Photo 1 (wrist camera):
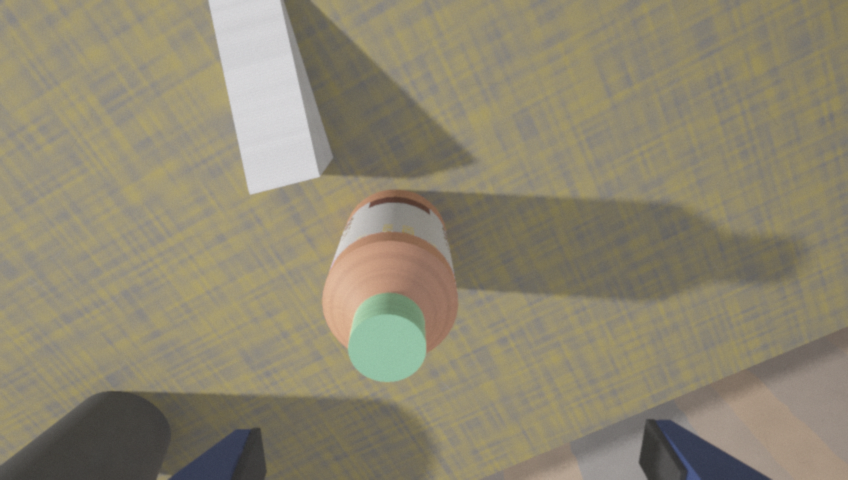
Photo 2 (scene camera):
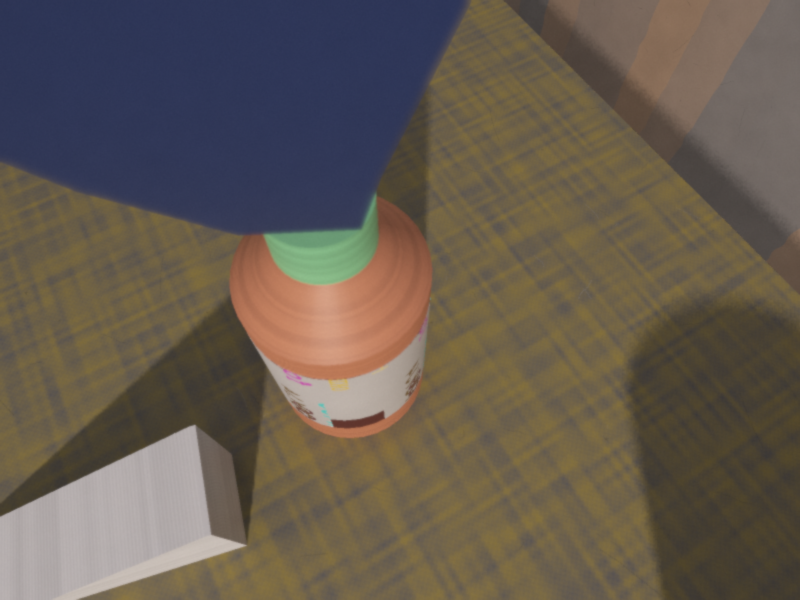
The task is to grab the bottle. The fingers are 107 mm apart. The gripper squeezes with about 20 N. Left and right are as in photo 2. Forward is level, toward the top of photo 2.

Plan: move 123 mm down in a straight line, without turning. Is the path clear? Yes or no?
No
